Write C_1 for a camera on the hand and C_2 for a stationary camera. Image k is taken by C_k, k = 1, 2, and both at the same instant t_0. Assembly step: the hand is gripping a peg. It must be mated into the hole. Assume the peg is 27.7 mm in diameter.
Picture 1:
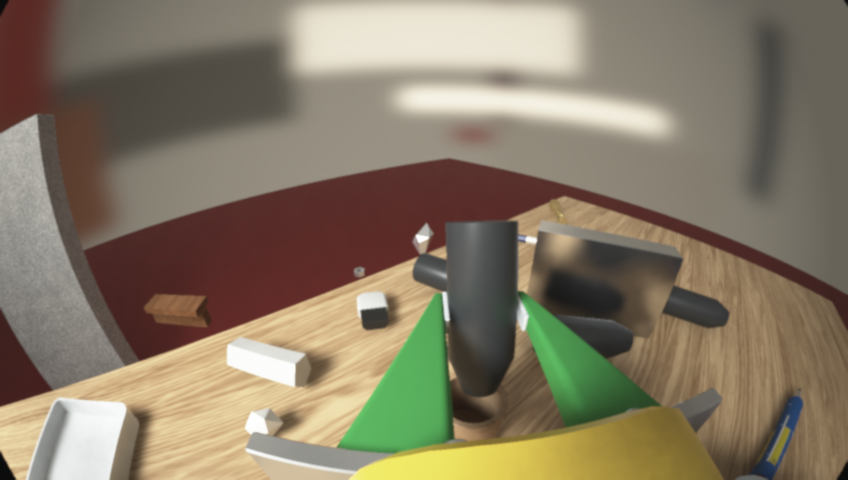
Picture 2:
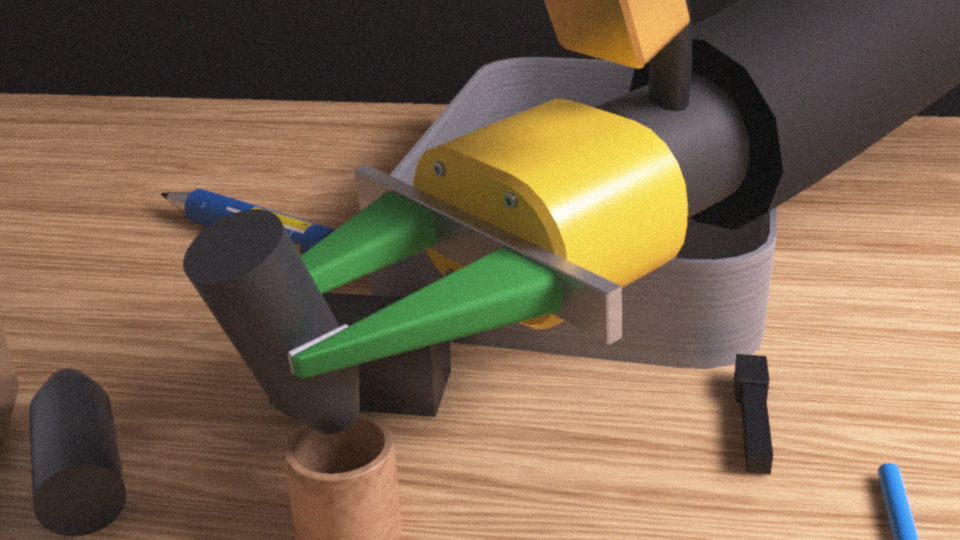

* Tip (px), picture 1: [479, 387]
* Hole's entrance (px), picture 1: [472, 397]
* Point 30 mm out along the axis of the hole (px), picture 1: [480, 355]
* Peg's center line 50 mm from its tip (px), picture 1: [482, 276]
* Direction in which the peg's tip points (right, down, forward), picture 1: [0.03, 1.00, 0.06]
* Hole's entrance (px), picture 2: [338, 443]
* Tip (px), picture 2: [335, 413]
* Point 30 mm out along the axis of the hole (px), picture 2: [329, 361]
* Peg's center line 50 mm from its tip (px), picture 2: [266, 301]
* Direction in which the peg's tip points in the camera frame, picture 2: [0.28, 0.70, 0.66]
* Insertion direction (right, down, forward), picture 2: [0.03, 0.88, 0.48]
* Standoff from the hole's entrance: 9.6 mm
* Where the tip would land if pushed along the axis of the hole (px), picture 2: [338, 439]
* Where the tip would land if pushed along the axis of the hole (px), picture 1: [477, 399]

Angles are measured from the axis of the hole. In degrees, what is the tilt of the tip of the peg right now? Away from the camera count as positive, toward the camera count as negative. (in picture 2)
+12°

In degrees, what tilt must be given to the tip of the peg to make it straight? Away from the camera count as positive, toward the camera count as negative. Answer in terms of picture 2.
-12°

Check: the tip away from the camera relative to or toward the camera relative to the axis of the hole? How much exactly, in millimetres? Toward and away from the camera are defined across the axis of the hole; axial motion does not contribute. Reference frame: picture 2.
Away, 2.5 mm

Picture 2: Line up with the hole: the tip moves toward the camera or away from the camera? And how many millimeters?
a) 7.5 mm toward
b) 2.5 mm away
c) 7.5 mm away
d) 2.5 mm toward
d
